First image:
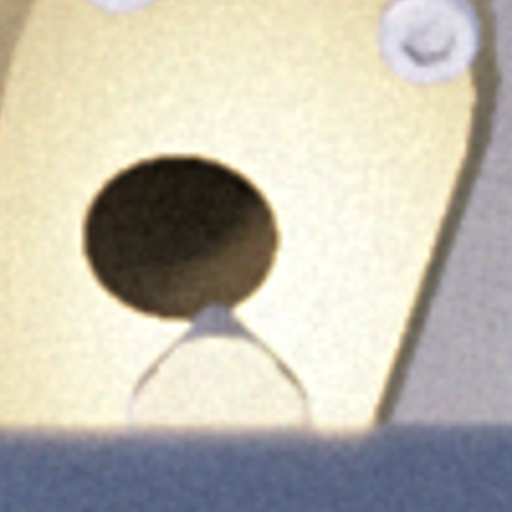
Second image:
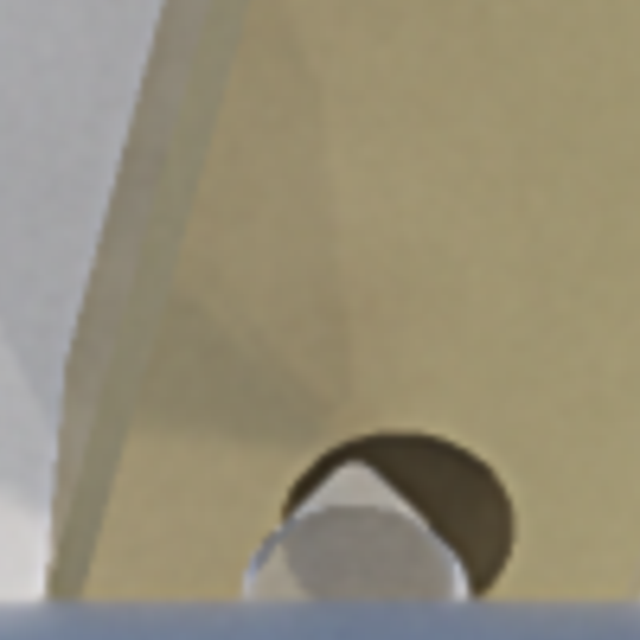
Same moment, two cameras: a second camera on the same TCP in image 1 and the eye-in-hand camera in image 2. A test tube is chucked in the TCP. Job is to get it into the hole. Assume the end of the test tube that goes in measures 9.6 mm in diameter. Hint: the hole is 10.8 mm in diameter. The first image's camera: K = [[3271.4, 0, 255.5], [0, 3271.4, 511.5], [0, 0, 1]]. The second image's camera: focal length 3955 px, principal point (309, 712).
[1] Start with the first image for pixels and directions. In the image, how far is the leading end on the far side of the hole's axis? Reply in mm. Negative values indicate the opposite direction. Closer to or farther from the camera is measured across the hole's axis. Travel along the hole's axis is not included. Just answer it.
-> 4
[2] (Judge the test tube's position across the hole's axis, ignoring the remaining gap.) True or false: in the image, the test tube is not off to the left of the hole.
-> True
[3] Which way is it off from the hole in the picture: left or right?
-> Right
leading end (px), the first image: (218, 323)
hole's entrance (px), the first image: (180, 239)
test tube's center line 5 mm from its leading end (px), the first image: (218, 376)
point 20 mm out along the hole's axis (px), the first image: (173, 456)
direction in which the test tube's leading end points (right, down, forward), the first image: [-0.01, -0.60, 0.80]
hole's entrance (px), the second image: (397, 530)
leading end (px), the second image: (355, 486)
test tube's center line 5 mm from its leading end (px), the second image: (354, 550)
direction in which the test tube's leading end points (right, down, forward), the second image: [0.01, -0.60, 0.80]
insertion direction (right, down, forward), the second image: [0.00, -0.60, 0.80]
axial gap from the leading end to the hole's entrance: 2 mm
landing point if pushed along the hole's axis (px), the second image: (354, 459)
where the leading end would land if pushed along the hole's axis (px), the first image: (218, 300)
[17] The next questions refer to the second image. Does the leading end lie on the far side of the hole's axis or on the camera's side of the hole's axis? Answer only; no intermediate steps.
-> camera's side
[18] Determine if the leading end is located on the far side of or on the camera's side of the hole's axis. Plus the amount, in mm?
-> 4 mm to the camera's side
